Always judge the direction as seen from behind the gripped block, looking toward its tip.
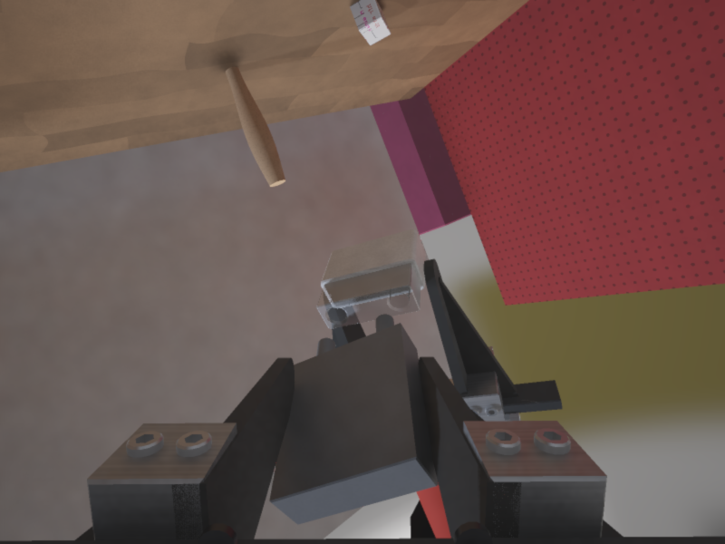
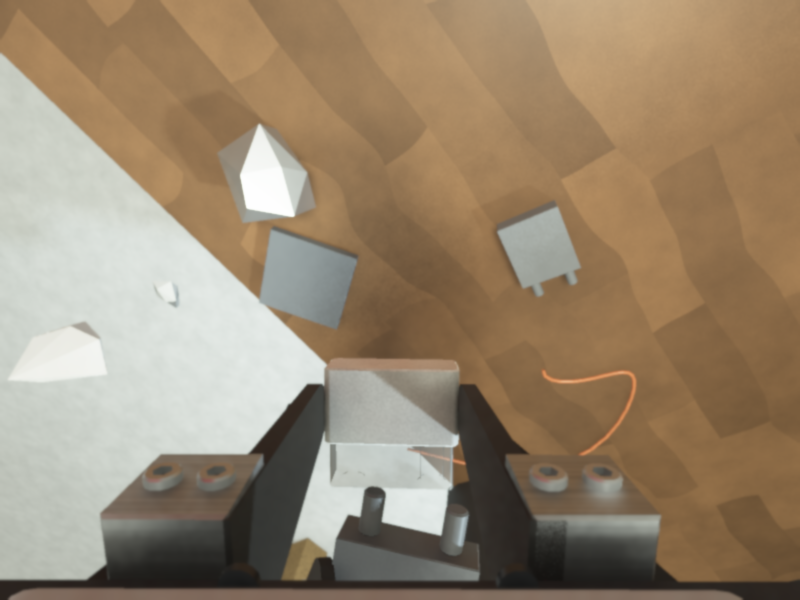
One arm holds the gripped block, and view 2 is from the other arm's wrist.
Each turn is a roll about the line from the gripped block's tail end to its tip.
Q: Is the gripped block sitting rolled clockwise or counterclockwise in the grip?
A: counterclockwise

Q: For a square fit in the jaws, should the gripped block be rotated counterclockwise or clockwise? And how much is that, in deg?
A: clockwise, 27°
